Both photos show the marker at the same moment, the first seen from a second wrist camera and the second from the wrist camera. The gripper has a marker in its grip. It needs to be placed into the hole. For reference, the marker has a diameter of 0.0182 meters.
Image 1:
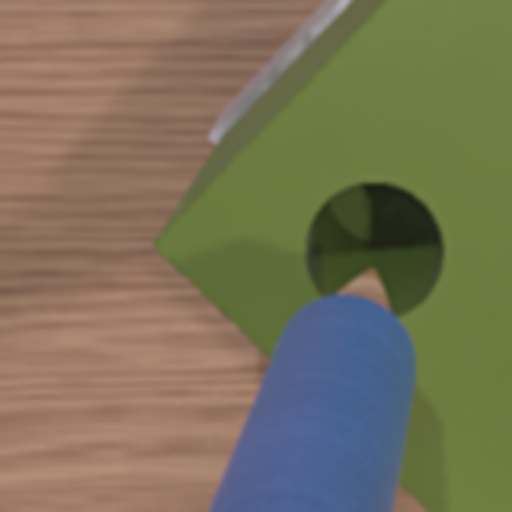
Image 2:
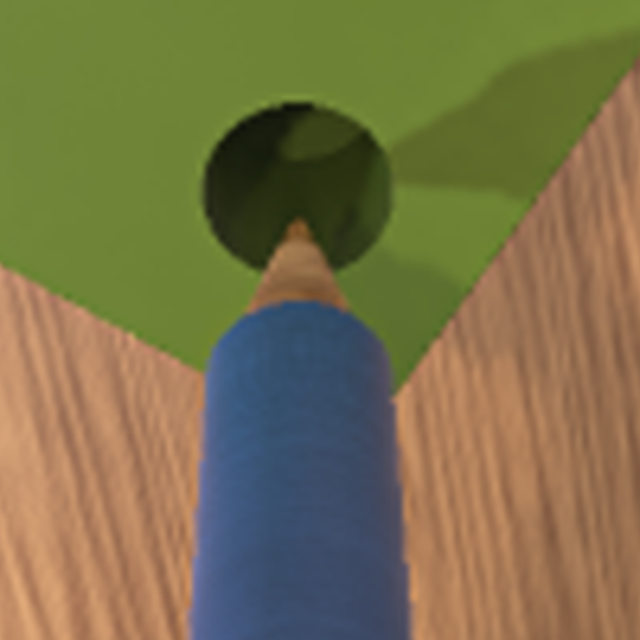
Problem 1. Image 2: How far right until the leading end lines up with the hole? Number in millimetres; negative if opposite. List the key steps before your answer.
Leading end at (298, 228), hole at (297, 192)
Gap along the axis ≈ 10.4 mm
Pushed straight in, it lands at (297, 191)
Its miss has a component of 0.0 px left
Scale that way ≈ 8.77 px/mm
Offset = 0.0 / 8.77 = 0.0 mm
Final answer: 0.0

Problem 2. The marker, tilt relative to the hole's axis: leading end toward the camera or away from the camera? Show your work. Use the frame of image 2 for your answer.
If it were straight, the marker would be seen about 24° from end-on
It's seen about 26° from end-on
Its back end leans 26 - 24 = 2° away from the camera, so its leading end points toward the camera
Final answer: toward
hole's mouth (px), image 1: (374, 251)
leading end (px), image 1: (371, 275)
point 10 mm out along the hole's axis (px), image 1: (370, 273)
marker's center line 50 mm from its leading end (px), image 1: (329, 422)
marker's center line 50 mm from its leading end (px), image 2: (299, 474)
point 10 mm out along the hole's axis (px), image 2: (298, 228)
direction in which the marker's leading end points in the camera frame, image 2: [-0.01, -0.45, 0.89]
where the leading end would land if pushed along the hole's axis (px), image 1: (375, 251)
